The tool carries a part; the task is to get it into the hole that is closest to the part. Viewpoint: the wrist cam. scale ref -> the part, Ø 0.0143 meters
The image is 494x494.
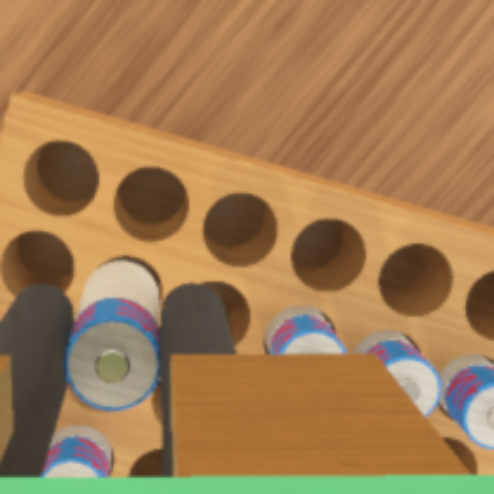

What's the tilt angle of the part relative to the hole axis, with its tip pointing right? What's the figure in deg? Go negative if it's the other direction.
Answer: -0.4
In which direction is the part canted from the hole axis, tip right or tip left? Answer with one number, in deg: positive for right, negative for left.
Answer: -0.4
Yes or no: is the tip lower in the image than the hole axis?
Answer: No
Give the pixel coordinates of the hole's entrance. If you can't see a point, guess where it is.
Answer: [126, 292]
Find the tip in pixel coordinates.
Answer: [121, 297]
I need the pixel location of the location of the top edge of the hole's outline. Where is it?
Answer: [125, 255]
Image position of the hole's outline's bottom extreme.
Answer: [126, 328]
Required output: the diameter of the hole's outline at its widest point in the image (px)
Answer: 75 px
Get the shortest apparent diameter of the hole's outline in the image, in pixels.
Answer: 73 px
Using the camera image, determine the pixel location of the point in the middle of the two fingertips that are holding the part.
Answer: [117, 333]
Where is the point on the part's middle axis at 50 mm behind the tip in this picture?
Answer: [112, 364]
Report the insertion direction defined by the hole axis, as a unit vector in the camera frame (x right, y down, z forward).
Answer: [0.00, -0.23, 0.97]
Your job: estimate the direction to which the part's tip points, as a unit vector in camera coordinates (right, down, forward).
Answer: [-0.01, -0.23, 0.97]
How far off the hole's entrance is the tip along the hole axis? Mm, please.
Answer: Hard to tell when looking along the axis: about 24 to 49 mm. A side view would help.
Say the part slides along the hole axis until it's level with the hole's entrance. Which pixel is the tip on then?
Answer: [125, 271]
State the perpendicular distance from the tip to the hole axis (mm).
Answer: 5 mm
